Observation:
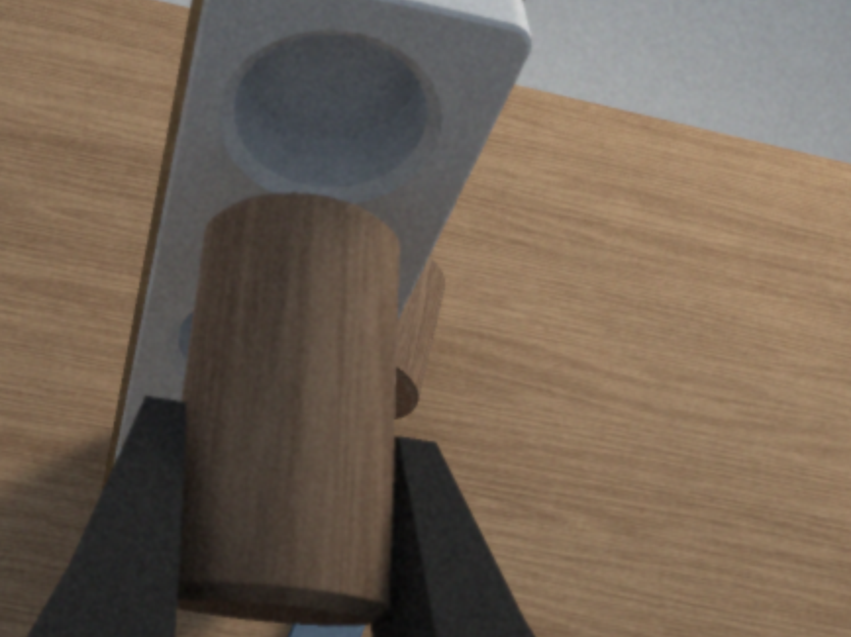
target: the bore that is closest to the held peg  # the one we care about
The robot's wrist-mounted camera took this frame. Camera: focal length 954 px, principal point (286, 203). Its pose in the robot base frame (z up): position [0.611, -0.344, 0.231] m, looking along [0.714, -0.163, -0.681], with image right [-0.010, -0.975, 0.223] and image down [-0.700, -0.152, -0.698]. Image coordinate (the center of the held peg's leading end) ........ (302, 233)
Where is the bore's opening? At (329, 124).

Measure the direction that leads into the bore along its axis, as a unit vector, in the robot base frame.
[1.00, -0.07, 0.00]
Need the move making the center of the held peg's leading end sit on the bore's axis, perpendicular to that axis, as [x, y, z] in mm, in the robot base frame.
[-0.1, -1.1, 9.9]
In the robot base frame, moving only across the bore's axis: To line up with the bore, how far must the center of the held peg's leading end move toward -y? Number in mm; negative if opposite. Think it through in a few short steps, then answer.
Move to the right ≈ 3.1 mm, along [-0.07, -0.98, 0.21]
Move away from the viewer ≈ -9.5 mm, along [-0.01, -0.21, -0.98]
y: 3.1 × -0.98 + -9.5 × -0.21 = -1.0 mm
=> +1.0
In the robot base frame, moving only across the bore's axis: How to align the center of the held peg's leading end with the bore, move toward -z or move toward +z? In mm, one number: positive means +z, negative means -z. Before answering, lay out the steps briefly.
Move to the right ≈ 3.1 mm, along [-0.07, -0.98, 0.21]
Move away from the viewer ≈ -9.5 mm, along [-0.01, -0.21, -0.98]
z: 3.1 × 0.21 + -9.5 × -0.98 = 10.0 mm
=> +10.0
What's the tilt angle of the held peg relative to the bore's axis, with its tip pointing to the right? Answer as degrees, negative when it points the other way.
+2
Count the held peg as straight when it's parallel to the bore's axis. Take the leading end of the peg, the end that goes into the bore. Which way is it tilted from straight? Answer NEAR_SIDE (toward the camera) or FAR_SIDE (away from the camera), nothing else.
NEAR_SIDE
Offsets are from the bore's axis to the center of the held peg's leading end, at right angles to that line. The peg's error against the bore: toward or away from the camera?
Away
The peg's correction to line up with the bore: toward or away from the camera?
Toward
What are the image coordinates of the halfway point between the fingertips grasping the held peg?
(283, 436)
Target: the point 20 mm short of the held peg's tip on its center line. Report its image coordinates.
(291, 368)
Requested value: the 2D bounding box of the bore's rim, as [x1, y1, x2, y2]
[232, 43, 427, 195]
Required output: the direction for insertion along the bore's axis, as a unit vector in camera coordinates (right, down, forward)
[0.06, -0.69, 0.72]
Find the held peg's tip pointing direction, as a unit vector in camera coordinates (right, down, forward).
[0.08, -0.88, 0.47]
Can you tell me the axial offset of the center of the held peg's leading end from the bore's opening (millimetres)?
13.1
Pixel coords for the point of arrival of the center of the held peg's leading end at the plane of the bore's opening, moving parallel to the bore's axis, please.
(306, 172)
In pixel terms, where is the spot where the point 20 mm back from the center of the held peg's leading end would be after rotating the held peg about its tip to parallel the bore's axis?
(295, 345)
